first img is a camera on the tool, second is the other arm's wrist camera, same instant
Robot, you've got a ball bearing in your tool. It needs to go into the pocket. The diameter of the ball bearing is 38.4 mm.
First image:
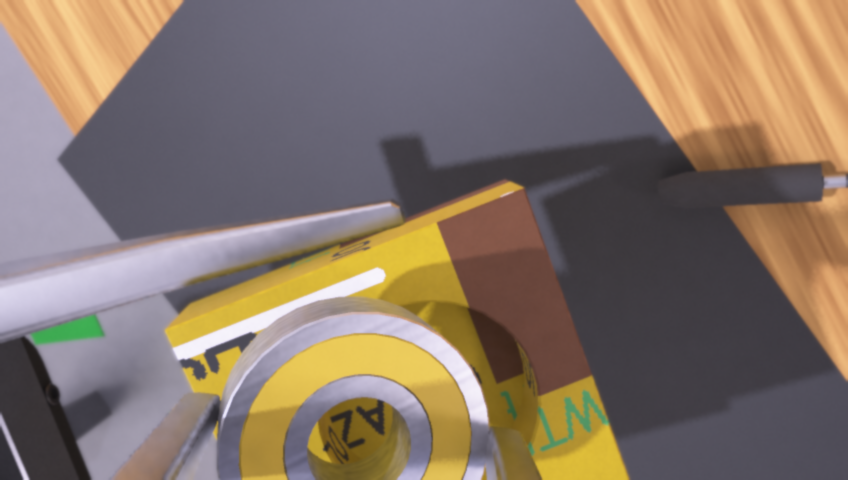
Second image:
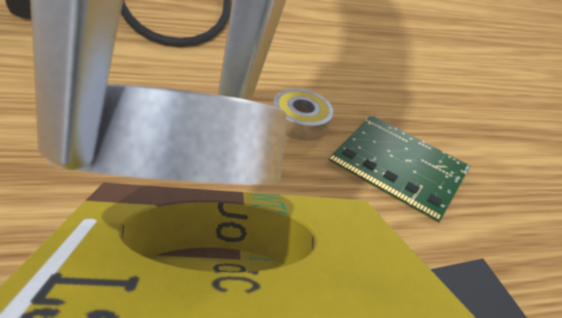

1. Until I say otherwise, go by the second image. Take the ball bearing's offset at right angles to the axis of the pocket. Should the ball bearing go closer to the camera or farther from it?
Farther
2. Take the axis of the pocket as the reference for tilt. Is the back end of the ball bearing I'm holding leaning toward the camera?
No.
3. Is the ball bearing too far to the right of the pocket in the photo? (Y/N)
N
